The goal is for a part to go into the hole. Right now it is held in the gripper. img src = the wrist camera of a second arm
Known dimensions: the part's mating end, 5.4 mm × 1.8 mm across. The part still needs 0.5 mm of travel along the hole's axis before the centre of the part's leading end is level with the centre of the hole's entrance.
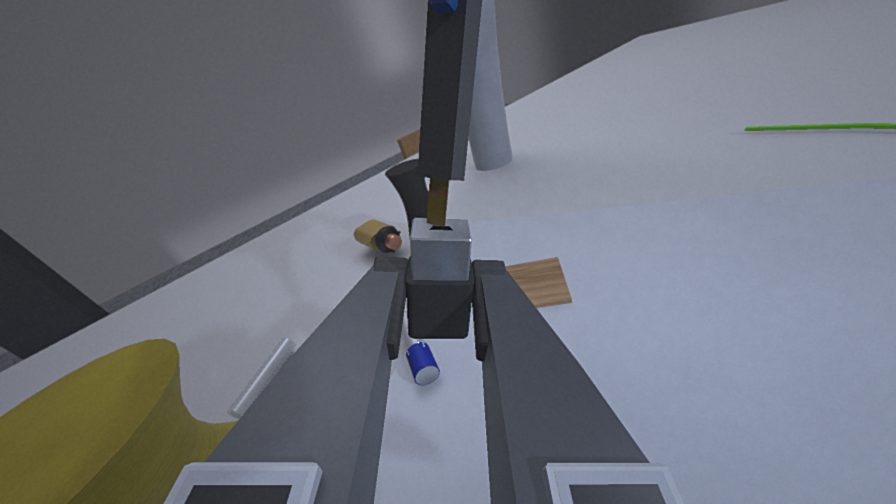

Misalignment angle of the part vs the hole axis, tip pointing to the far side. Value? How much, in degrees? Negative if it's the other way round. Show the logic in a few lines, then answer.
If it were straight, the part would be seen about 62° from end-on
It's seen about 79° from end-on
Its rear end leans 79 - 62 = 17° to the far side, so its tip points to the near side
So: -17
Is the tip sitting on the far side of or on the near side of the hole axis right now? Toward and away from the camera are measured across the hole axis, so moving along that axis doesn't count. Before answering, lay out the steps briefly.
Tip at (437, 224), hole at (441, 228)
Gap along the axis ≈ 0.5 mm
Pushed straight in, it lands at (437, 226)
Its miss has a component of 1.5 px to the far side
Scale that way ≈ 1.91 px/mm
Offset = 1.5 / 1.91 = 0.8 mm
So: Far side
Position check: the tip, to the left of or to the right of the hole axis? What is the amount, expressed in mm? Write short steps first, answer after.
Tip at (437, 224), hole at (441, 228)
Gap along the axis ≈ 0.5 mm
Pushed straight in, it lands at (437, 226)
Its miss has a component of 3.9 px left
Scale that way ≈ 3.99 px/mm
Offset = 3.9 / 3.99 = 1.0 mm
So: Left, 1.0 mm
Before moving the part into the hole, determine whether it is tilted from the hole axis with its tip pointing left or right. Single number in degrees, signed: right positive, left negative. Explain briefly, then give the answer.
Tip at (437, 224)
30 mm back along its center line: (447, 93)
If it were straight, that would be at (440, 90)
The difference has a component of 8.1 px right
At about 4.73 px/mm, that's 8.1 / 4.73 = 1.7 mm
Its rear end leans asin(1.7 / 30) = 3° that way, so its tip points left
So: -3
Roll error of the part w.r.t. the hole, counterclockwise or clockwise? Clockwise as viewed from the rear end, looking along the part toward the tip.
Clockwise
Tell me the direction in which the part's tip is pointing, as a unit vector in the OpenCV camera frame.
[-0.09, 0.96, 0.26]
